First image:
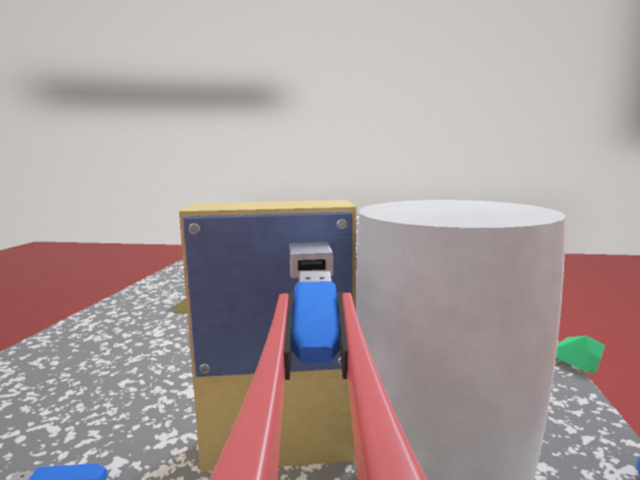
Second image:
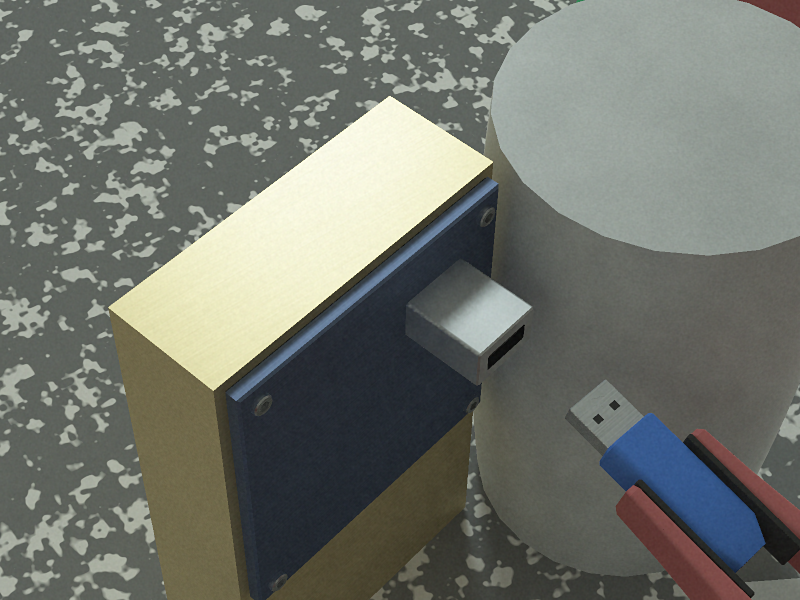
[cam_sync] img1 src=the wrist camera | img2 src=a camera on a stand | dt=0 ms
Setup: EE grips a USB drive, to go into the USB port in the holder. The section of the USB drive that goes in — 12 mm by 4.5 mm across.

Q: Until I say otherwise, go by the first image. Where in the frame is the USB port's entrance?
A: (311, 265)
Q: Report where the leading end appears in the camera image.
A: (315, 276)
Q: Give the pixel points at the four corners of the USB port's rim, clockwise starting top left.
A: (297, 259), (325, 258), (325, 270), (297, 271)
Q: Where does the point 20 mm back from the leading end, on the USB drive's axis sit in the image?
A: (315, 303)
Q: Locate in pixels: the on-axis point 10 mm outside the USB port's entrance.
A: (313, 271)
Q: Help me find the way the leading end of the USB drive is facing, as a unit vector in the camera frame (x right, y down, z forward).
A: [-0.02, -0.41, 0.91]
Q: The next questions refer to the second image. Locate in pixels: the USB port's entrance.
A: (506, 347)
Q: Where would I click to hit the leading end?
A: (585, 398)
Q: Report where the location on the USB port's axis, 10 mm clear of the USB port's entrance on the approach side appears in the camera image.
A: (540, 371)
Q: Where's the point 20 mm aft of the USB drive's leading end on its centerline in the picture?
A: (651, 463)
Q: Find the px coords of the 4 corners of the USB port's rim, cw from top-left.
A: (488, 356), (525, 323), (523, 337), (487, 370)
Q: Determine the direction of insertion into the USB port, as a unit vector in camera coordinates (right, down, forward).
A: [-0.74, -0.52, 0.42]
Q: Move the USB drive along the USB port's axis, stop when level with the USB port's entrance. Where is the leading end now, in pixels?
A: (506, 343)
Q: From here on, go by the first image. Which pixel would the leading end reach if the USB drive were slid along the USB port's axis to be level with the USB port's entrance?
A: (311, 262)
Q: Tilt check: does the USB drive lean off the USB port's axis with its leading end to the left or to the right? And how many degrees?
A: 6° right
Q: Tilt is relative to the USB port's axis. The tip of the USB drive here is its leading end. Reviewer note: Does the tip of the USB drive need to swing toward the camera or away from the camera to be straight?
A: The tip needs to swing 12° away from the camera.
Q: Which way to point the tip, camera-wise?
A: Away from the camera.
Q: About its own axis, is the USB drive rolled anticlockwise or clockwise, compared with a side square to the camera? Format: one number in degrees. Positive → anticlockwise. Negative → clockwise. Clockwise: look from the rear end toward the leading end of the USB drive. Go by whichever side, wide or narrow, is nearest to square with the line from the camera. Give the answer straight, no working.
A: 0
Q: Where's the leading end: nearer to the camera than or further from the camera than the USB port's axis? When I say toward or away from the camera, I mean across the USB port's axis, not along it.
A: Nearer
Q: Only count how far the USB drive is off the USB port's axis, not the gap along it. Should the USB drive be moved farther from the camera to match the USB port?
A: Yes
